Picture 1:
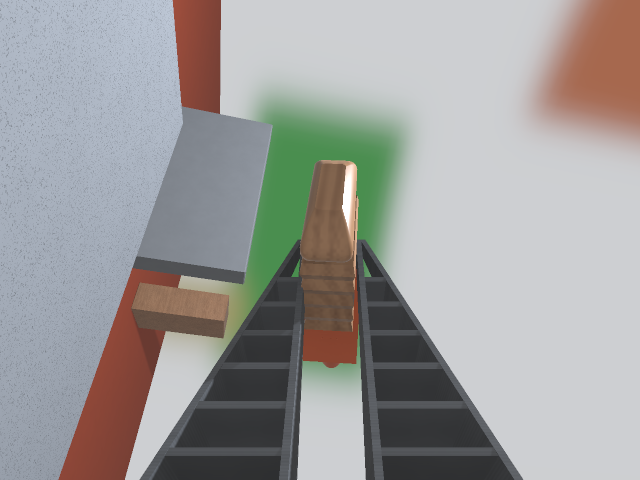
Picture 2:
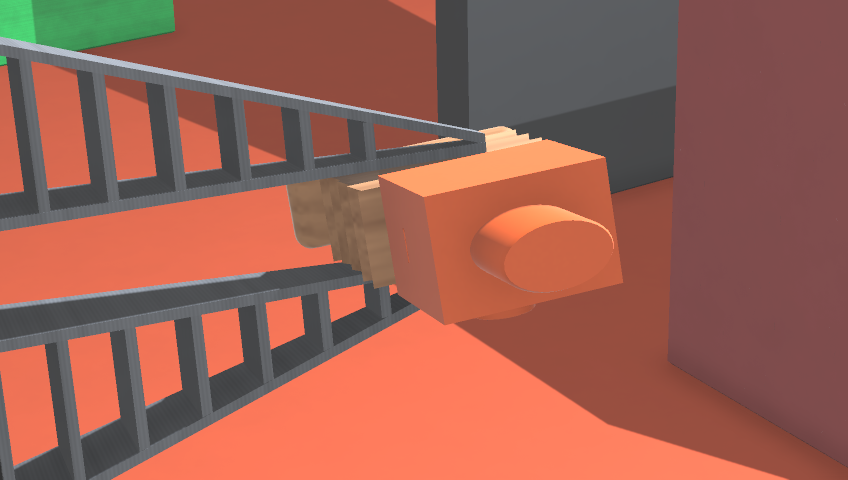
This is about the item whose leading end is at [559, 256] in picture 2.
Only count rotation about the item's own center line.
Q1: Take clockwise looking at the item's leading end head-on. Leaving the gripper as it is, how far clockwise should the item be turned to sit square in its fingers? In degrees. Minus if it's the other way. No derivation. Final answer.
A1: +4

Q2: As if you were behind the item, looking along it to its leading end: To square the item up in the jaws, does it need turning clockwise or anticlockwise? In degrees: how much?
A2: Anticlockwise, 4°
